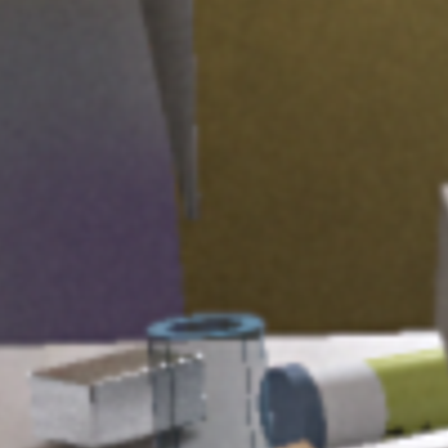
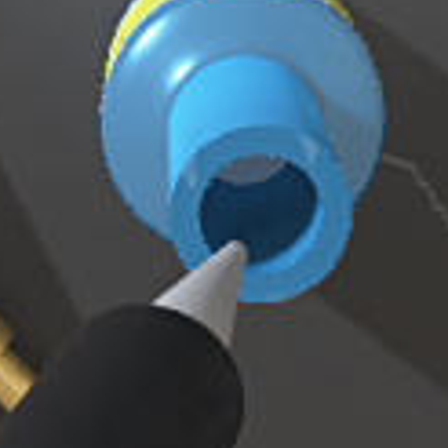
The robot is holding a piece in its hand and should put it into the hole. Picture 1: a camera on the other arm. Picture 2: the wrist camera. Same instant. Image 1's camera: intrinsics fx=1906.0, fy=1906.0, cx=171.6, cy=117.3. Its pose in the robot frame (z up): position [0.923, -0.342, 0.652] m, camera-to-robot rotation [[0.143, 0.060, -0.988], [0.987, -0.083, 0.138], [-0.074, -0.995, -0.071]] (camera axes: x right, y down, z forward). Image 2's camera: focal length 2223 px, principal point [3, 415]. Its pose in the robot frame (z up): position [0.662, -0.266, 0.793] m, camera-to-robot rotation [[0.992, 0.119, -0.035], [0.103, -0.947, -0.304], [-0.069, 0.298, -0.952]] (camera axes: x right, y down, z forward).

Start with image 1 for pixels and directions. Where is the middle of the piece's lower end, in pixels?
[192, 219]
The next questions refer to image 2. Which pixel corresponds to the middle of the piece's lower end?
[235, 252]
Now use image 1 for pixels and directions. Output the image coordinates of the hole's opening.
[205, 326]
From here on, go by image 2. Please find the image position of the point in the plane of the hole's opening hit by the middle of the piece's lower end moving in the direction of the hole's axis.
[230, 215]
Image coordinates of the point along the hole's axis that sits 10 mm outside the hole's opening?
[265, 241]
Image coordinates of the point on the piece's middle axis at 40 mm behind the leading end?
[146, 399]
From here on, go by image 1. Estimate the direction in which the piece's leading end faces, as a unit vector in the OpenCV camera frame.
[0.12, 0.99, -0.09]
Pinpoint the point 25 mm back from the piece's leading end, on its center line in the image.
[169, 35]
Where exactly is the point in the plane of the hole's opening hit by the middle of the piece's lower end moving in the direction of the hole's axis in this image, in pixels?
[200, 323]
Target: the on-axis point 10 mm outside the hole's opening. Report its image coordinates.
[199, 251]
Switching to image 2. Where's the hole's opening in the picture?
[260, 215]
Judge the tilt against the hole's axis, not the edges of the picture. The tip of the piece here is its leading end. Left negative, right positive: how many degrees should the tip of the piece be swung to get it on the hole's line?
-10°
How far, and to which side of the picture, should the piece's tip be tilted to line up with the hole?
10° to the left
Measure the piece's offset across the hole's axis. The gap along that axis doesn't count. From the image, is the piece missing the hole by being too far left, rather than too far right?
Yes
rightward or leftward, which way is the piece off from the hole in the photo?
leftward
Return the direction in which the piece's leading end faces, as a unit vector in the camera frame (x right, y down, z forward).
[0.24, -0.30, 0.93]
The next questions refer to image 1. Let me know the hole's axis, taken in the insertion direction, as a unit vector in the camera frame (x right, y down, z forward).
[0.07, 0.99, 0.07]
